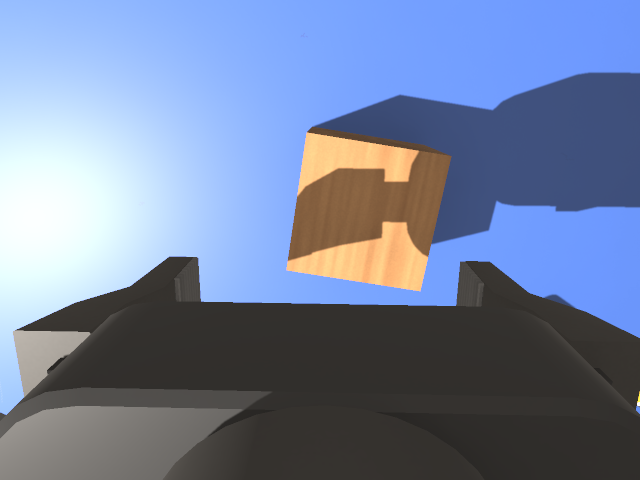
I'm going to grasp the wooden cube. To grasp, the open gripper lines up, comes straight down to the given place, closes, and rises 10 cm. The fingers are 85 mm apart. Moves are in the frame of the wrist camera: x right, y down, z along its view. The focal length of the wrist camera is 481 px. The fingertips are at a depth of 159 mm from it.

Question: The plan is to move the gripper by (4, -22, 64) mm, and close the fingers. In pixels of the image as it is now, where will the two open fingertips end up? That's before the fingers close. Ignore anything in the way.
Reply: (242, 222) and (425, 224)

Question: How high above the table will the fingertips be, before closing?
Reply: 12 mm

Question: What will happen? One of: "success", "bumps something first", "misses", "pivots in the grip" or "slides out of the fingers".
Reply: success
